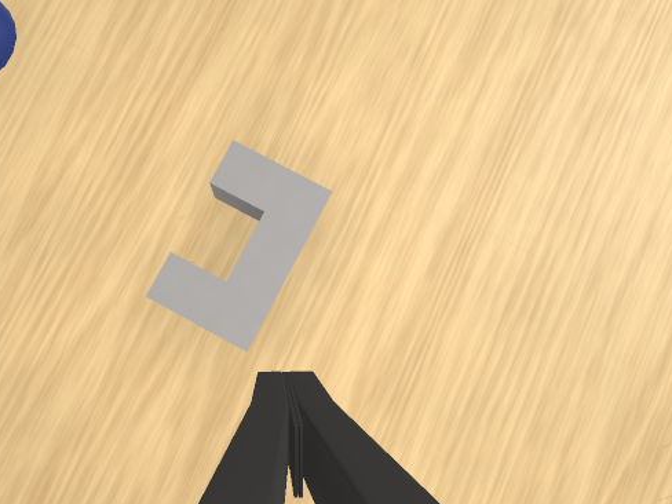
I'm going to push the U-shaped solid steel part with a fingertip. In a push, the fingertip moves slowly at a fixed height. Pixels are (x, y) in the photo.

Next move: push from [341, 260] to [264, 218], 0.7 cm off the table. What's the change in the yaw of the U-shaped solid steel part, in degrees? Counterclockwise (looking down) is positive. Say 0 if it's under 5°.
31

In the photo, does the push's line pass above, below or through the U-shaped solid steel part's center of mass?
Above it
